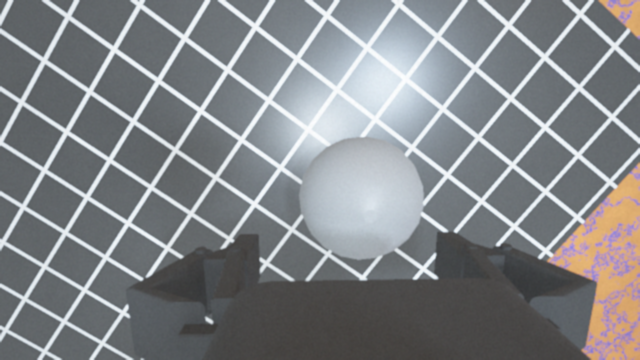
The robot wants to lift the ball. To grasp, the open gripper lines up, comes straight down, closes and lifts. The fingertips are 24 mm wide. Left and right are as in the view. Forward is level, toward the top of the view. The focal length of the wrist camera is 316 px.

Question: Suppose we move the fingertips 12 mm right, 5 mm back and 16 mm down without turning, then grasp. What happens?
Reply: It slips out of the fingers as they lift.

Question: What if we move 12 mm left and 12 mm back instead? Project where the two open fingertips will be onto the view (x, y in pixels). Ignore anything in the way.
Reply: (237, 277) and (410, 275)

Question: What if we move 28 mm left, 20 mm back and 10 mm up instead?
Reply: (201, 302) and (383, 299)

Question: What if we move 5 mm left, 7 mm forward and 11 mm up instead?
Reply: (244, 251) and (433, 249)

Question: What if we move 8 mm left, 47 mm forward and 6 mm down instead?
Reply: (242, 162) and (423, 161)
